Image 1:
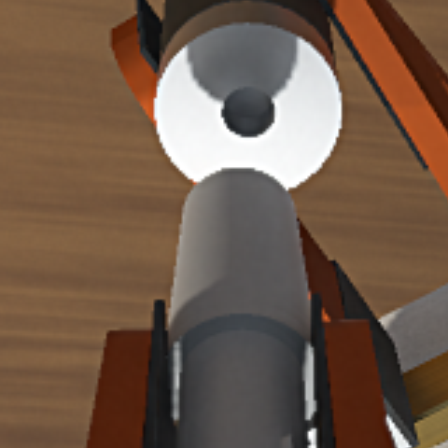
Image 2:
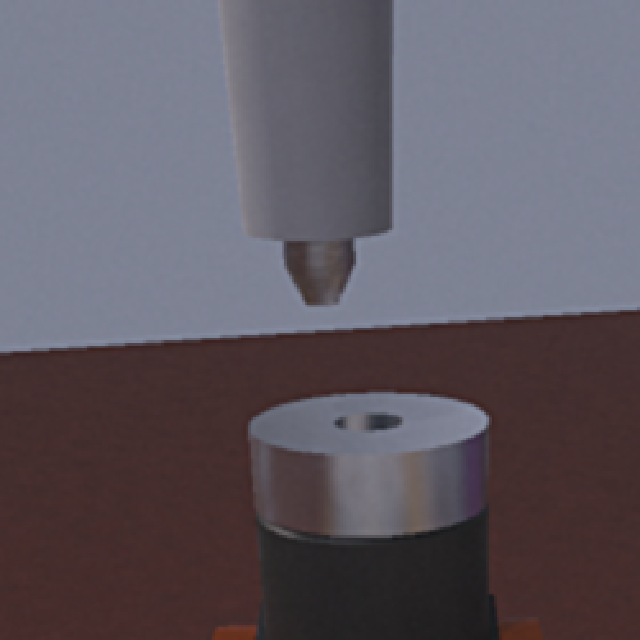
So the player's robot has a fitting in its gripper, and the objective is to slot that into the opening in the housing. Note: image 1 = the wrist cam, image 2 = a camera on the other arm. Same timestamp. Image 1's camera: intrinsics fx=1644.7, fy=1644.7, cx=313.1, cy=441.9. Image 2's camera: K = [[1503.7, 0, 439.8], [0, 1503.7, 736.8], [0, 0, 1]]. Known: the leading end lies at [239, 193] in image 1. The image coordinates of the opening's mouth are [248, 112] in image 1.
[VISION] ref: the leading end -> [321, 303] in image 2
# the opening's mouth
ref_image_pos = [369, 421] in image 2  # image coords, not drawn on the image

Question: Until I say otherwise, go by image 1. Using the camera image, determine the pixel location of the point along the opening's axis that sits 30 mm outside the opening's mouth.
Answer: [252, 271]
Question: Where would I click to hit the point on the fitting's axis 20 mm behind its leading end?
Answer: [240, 307]
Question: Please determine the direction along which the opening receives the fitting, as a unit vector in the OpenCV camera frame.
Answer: [-0.04, -0.57, 0.82]
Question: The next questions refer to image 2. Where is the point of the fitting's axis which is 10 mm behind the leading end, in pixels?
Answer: [313, 143]
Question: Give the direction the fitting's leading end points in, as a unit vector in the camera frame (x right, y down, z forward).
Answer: [0.02, 0.90, 0.44]
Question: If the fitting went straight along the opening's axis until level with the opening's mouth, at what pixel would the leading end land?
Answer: [328, 433]
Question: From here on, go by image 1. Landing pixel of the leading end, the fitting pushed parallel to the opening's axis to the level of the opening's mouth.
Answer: [238, 151]
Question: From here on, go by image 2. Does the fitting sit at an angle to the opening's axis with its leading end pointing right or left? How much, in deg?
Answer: 0 degrees
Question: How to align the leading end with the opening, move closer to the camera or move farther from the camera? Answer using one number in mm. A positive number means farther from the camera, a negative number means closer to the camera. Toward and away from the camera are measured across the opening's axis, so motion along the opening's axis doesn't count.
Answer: 3
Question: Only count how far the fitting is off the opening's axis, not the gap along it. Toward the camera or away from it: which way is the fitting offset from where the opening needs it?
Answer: Toward
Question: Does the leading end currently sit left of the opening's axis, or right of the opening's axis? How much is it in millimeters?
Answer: 3 mm left
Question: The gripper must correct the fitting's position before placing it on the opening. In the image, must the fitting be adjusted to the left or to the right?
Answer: To the right
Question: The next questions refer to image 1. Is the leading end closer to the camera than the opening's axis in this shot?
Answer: no
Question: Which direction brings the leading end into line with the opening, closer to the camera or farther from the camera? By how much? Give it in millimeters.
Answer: 4 mm closer
